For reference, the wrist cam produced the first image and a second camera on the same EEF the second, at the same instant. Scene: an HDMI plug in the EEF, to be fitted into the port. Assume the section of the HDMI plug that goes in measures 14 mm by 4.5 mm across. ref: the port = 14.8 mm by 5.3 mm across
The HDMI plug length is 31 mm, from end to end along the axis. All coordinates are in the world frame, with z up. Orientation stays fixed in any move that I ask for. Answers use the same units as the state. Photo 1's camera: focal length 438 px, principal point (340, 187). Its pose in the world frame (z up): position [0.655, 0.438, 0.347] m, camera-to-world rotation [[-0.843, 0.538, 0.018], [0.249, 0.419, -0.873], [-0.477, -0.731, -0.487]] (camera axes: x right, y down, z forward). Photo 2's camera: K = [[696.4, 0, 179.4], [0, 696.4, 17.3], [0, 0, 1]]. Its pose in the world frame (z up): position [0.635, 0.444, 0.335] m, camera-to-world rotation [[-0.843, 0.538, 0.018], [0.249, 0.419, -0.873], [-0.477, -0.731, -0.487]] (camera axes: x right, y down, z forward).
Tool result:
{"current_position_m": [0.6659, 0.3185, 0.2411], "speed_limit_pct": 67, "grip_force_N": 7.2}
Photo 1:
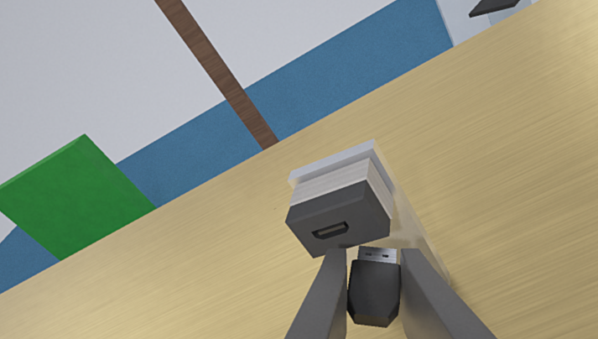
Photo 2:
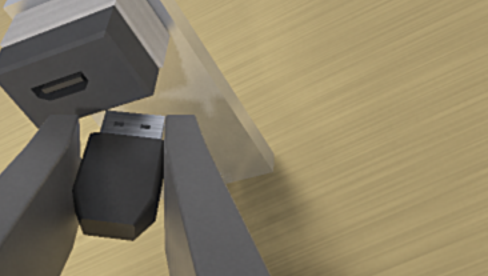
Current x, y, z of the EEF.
[0.6659, 0.3185, 0.2411]
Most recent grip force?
7.2 N
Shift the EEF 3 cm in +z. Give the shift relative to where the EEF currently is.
[0.0000, 0.0000, 0.0300]
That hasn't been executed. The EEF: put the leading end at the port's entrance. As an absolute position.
[0.6764, 0.3124, 0.2556]
